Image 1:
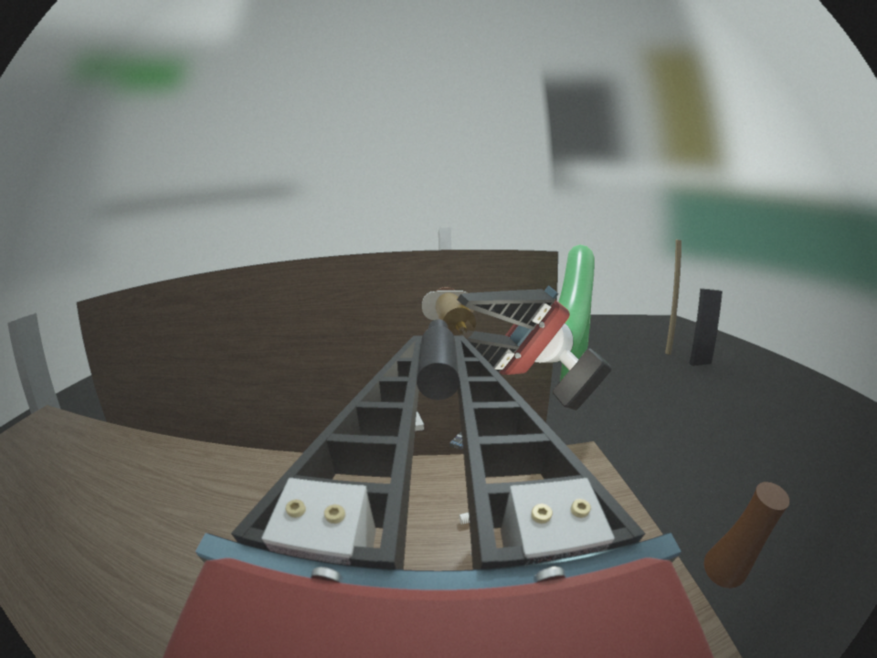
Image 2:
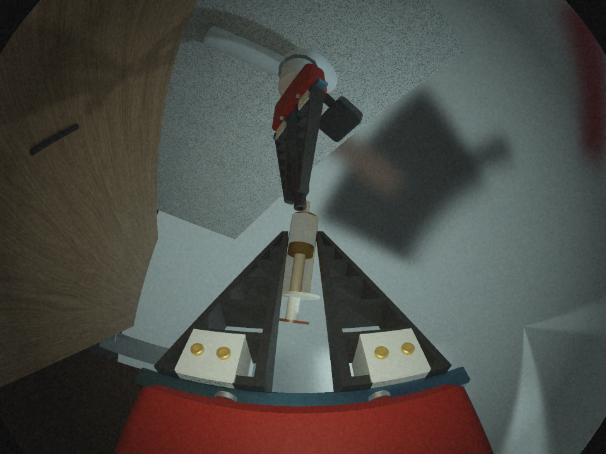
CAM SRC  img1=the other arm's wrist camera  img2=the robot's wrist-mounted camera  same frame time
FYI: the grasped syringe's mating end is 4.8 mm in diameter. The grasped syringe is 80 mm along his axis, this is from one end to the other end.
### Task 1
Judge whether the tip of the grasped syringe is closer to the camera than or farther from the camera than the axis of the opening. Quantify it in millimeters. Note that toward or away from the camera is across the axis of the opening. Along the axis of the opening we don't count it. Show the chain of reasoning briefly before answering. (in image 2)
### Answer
Image 2: tip at [307, 202], opening at [300, 208]
Image 1: tip at [463, 330], opening at [438, 328]
Let g be the gap along the axis, d the offset away from image 2's camera, and s the offset to the right in image 2
s ≈ 5.3 mm
In image 2 it looks -4.4 mm out along the axis: 0.86 g + 0.51 d - 0.01 s = -4.4
In image 1 it looks 12.1 mm across the axis (right is positive): -0.84 d + 0.55 s = 12.1
Solving: g = 1.4 mm, d = -10.9 mm
Answer: closer, 10.9 mm
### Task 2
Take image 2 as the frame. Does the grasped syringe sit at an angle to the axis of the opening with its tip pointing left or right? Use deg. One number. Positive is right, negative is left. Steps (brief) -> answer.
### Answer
Tip at [307, 202]
50 mm back along its center line: [297, 272]
If it were straight, that would be at [308, 273]
The difference has a component of 10.6 px left
At about 1.65 px/mm, that's 10.6 / 1.65 = 6.4 mm
Its tail end leans asin(6.4 / 50) = 7° that way, so its tip points right
Answer: 7
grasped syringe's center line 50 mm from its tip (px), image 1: [450, 309]
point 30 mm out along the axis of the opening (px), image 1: [438, 309]
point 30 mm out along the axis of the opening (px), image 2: [300, 246]
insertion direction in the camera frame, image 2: [0.00, -0.92, 0.40]
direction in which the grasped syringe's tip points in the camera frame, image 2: [0.13, -0.92, 0.38]
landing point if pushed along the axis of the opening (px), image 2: [307, 200]
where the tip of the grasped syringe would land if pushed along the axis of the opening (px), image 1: [463, 331]
